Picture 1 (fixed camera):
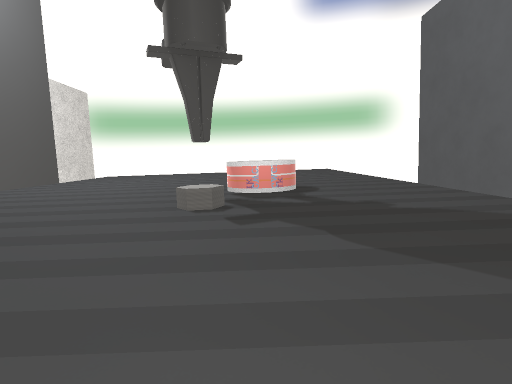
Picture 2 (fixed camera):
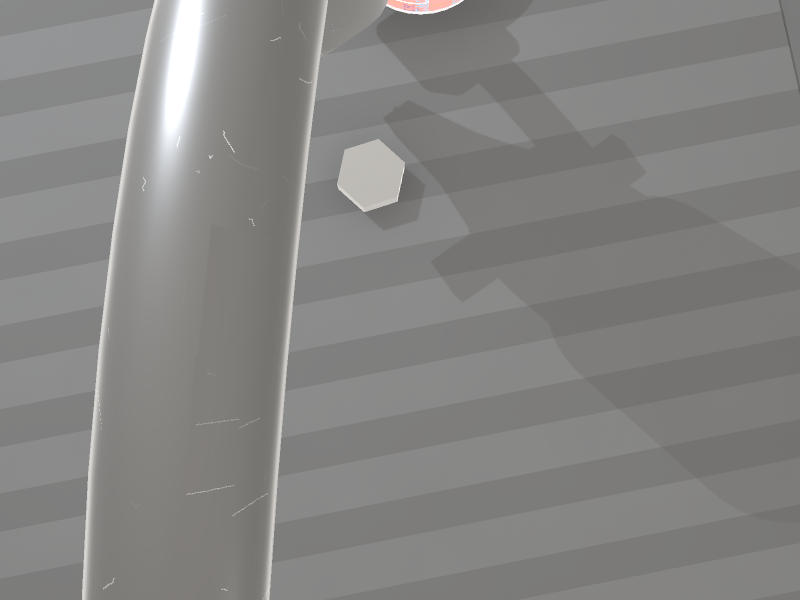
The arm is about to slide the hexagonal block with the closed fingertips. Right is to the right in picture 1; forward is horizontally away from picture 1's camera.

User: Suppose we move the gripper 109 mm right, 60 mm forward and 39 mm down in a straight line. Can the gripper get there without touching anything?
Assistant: No
